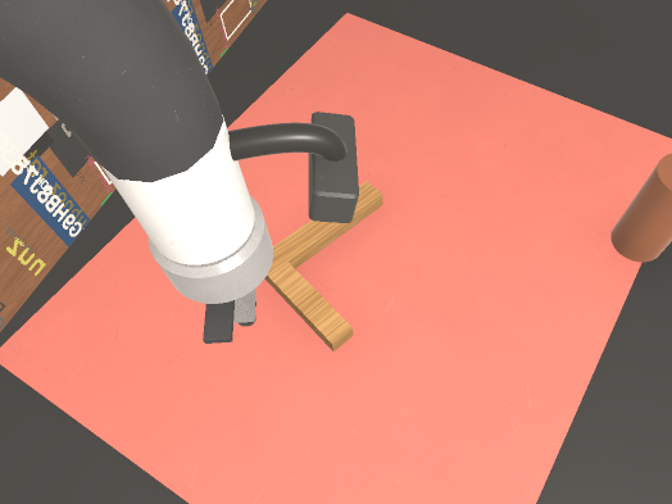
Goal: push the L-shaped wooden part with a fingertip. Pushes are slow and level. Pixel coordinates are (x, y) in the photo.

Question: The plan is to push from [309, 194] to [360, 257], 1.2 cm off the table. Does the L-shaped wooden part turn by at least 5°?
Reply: Yes.
